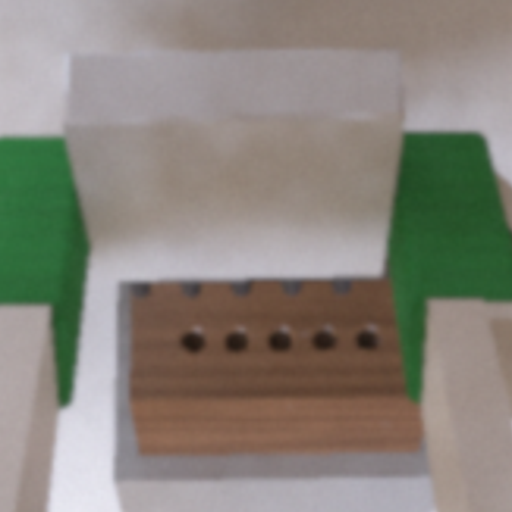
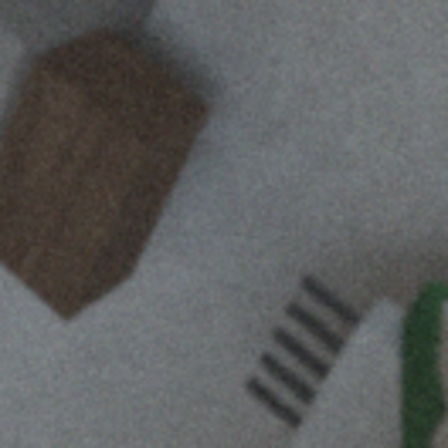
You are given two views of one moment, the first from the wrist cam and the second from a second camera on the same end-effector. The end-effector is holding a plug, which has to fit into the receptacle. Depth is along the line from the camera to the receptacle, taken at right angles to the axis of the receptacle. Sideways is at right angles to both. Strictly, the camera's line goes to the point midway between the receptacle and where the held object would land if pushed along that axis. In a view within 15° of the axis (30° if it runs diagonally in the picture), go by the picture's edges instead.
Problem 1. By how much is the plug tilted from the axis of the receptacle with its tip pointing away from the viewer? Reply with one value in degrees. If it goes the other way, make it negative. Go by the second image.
1

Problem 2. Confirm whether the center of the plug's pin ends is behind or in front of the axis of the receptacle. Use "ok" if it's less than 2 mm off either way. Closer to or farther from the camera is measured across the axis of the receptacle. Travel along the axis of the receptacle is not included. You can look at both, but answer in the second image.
In front

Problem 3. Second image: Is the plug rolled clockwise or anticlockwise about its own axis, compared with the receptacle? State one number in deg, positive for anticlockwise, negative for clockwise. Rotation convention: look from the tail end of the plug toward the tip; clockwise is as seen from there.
0

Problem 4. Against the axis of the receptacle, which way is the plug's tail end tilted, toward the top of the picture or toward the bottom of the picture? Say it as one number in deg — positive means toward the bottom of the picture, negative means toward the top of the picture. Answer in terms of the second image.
0
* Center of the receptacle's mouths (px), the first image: [280, 339]
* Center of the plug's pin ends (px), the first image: [241, 288]
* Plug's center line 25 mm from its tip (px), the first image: [234, 119]
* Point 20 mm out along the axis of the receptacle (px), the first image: [285, 237]
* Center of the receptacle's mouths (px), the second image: [138, 216]
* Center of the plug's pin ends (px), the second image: [275, 331]
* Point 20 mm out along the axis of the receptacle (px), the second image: [292, 346]
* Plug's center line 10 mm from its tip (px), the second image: [359, 401]
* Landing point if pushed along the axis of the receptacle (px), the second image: [128, 207]
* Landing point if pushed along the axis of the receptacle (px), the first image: [242, 378]
